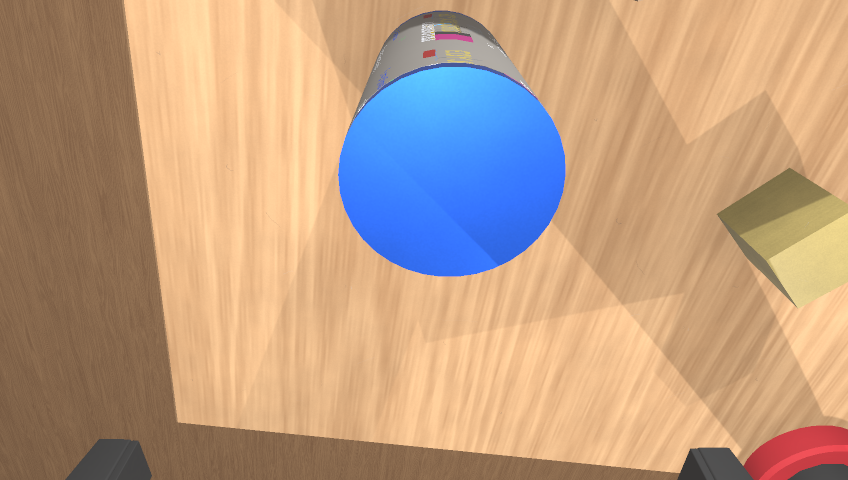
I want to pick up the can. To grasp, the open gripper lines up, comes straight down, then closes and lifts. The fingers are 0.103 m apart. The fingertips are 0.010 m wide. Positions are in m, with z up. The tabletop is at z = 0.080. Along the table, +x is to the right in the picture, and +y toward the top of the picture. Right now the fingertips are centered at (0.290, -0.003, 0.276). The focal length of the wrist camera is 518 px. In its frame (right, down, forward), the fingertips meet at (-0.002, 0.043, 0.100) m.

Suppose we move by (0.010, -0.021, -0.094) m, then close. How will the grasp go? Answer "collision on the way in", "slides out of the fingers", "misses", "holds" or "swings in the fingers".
misses

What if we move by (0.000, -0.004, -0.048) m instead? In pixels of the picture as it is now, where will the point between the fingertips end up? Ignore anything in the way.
(418, 318)

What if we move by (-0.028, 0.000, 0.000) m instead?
(271, 461)
